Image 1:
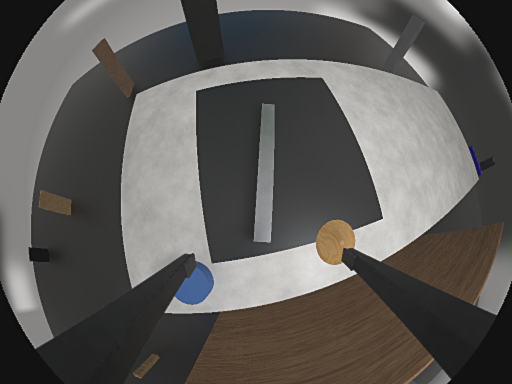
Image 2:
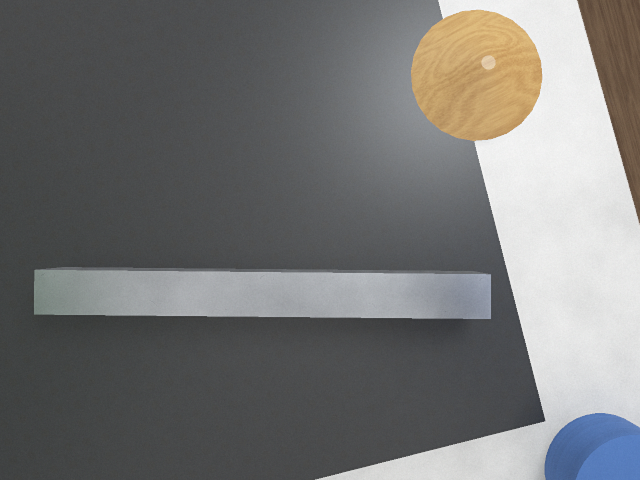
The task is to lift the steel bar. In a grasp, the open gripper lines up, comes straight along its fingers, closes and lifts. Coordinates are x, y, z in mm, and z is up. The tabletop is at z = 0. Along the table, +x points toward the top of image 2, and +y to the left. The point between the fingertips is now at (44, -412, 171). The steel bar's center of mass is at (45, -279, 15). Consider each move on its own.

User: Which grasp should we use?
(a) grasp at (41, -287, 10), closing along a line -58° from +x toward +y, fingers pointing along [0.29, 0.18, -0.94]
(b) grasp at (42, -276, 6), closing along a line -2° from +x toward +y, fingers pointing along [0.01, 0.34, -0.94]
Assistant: (b)

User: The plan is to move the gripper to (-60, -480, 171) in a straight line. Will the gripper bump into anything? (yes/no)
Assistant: no

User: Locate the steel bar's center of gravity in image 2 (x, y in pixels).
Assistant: (265, 291)

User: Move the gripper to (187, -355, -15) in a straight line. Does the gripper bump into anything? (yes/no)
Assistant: yes
